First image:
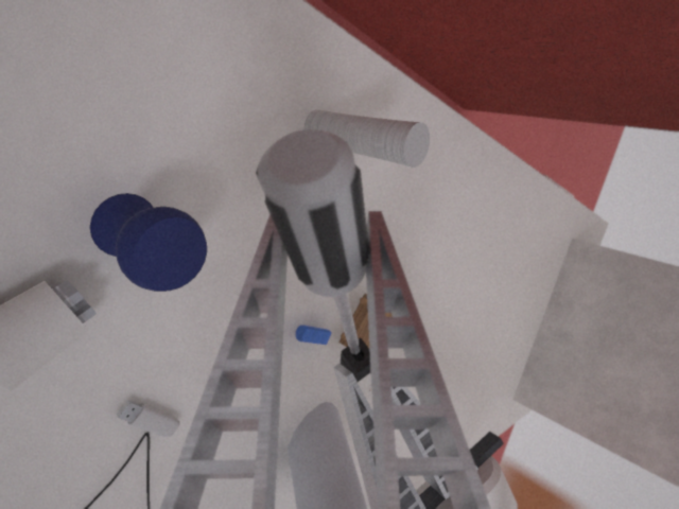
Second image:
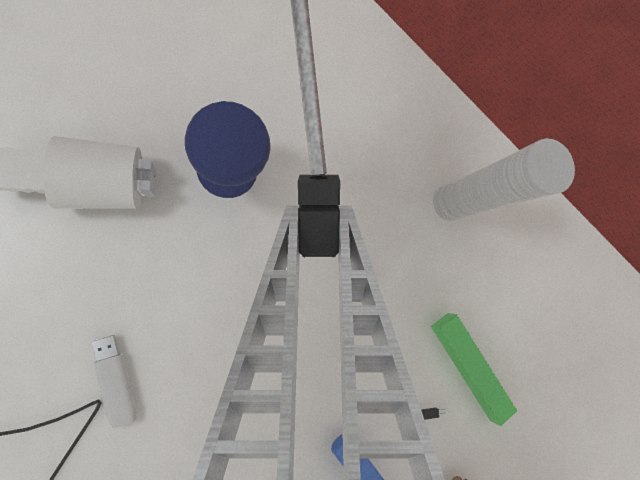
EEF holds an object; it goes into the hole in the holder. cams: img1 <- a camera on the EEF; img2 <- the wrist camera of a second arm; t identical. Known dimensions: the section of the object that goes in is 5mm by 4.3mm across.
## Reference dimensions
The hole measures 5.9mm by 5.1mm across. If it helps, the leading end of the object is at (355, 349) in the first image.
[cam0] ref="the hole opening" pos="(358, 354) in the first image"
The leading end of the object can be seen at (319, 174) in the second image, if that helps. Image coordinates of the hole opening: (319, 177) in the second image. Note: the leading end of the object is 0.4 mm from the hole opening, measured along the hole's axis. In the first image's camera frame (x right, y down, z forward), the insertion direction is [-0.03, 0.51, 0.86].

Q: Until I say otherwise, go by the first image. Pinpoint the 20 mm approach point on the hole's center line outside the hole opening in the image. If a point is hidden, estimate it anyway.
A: (361, 341)

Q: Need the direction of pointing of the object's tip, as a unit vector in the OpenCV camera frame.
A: [0.11, 0.50, 0.86]

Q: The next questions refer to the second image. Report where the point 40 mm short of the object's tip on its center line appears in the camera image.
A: (303, 35)

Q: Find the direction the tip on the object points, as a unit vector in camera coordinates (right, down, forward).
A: [0.11, 0.97, 0.23]

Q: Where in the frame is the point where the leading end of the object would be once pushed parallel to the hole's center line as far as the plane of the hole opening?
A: (319, 176)

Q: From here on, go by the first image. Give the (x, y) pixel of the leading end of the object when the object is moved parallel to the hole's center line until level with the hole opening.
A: (354, 350)

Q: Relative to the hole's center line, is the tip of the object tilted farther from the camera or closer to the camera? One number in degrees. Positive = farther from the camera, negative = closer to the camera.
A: 2

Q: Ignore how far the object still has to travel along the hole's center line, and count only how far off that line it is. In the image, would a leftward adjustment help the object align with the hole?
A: No

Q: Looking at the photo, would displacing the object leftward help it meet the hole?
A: No

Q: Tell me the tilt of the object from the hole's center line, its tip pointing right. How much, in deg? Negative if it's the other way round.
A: 8

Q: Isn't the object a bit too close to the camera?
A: No

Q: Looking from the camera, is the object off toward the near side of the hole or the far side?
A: Far side

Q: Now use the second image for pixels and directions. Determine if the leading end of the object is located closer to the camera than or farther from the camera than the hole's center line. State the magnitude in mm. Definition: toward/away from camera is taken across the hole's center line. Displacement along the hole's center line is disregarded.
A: Farther, 3.0 mm

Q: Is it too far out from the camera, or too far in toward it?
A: Too far out from the camera, 3.0 mm.
